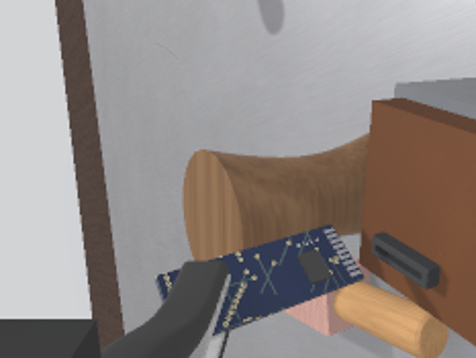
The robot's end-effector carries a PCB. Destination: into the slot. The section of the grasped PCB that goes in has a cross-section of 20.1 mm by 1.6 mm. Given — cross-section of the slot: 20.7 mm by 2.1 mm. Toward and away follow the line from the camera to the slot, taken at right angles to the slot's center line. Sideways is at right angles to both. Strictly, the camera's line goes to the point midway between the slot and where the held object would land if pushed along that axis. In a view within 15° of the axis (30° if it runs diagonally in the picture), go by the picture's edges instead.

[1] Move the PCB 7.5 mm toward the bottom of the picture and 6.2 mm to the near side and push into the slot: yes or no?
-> No. Swing the PCB's rear end 3 degrees to the near side, pivoting on its leading end. Turn it 27 degrees counterclockwise, as seen from its rear end. Then make that move, and slide it straight in.
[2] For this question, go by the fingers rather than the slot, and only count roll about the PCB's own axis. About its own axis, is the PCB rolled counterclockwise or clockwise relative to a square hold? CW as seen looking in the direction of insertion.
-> Clockwise
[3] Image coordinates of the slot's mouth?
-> (397, 261)
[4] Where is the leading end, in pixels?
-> (346, 250)
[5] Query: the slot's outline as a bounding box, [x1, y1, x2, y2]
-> [374, 244, 421, 280]
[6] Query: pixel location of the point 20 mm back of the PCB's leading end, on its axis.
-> (289, 270)
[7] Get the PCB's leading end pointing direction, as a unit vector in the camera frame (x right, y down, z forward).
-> [0.82, -0.11, 0.56]
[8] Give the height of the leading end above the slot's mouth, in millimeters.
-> 12.5
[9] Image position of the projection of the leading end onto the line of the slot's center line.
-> (366, 272)
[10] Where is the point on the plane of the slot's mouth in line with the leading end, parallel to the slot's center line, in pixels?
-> (377, 241)
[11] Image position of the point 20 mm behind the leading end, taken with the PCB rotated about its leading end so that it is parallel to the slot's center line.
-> (291, 268)
